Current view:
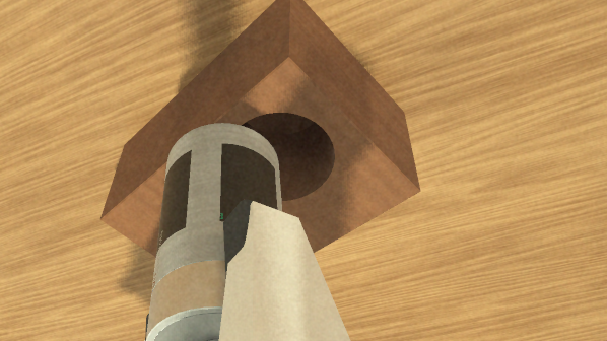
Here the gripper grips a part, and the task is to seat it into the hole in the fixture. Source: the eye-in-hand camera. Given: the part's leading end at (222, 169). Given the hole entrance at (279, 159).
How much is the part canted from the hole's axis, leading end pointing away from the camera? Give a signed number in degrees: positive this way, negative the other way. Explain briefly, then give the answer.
If it were straight, the part would be seen about 39° from end-on
It's seen about 40° from end-on
Its rear end leans 40 - 39 = 1° away from the camera, so its leading end points toward the camera
Answer: -1

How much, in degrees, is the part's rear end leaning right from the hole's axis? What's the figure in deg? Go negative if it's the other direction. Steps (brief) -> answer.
Leading end at (222, 169)
30 mm back along its center line: (220, 266)
If it were straight, that would be at (209, 264)
The difference has a component of 11.0 px right
At about 5.02 px/mm, that's 11.0 / 5.02 = 2.2 mm
Its rear end leans asin(2.2 / 30) = 4° that way, so its leading end points left
Answer: 4

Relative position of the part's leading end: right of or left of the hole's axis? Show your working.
Leading end at (222, 169), hole at (279, 159)
Gap along the axis ≈ 18.0 mm
Pushed straight in, it lands at (229, 124)
Its miss has a component of 52.9 px left
Scale that way ≈ 3.87 px/mm
Offset = 52.9 / 3.87 = 13.7 mm
Answer: Left

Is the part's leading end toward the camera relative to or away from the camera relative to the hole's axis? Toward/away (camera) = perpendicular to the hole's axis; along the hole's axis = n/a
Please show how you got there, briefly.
Leading end at (222, 169), hole at (279, 159)
Gap along the axis ≈ 18.0 mm
Pushed straight in, it lands at (229, 124)
Its miss has a component of 32.1 px toward the camera
Scale that way ≈ 3.21 px/mm
Offset = 32.1 / 3.21 = 10.0 mm
Answer: Toward
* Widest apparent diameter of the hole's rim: 110 px
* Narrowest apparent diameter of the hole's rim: 88 px
